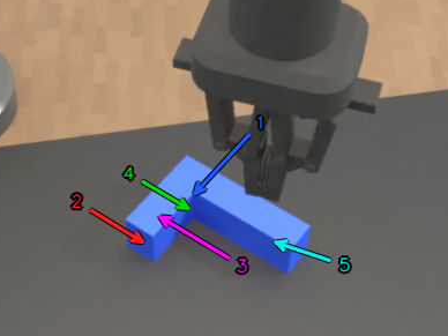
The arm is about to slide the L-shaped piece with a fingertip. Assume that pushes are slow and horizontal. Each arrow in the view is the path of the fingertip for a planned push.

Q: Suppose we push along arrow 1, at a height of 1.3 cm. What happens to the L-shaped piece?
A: It slides, and turns counterclockwise by about 20° (seen from above).
